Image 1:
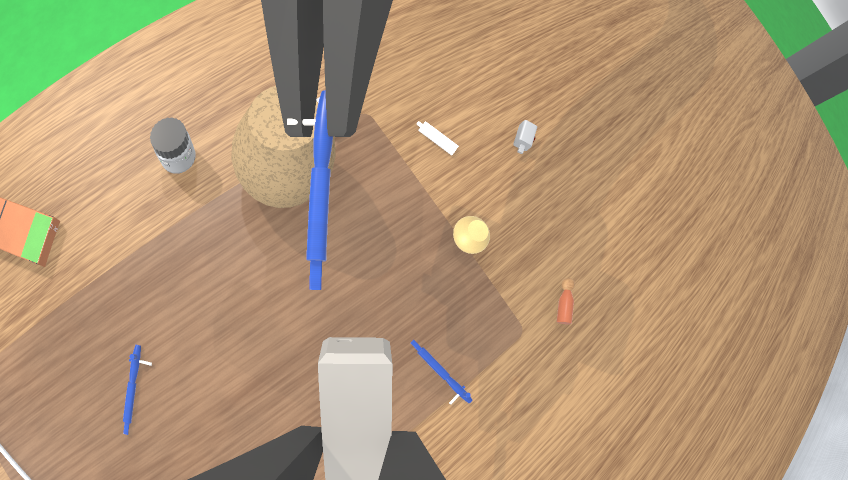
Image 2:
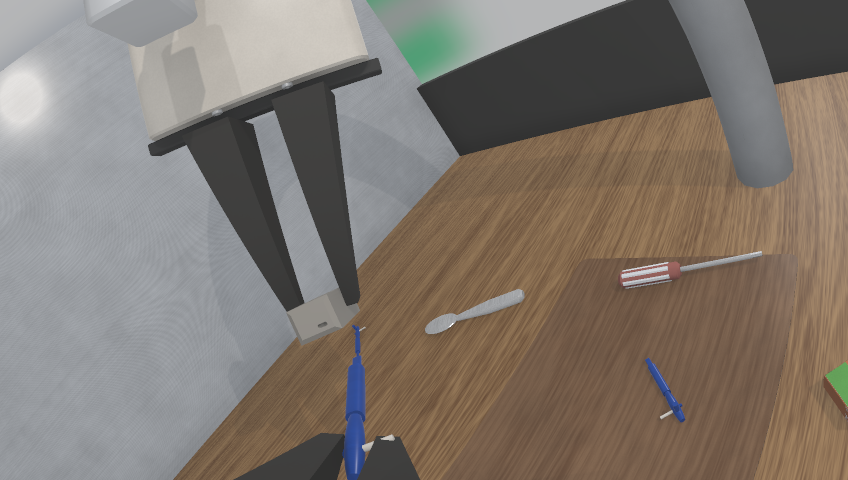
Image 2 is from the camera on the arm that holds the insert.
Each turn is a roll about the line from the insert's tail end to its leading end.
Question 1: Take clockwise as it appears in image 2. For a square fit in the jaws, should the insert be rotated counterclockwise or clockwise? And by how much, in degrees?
Clockwise, 24 degrees
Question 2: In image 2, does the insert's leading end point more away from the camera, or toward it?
Away
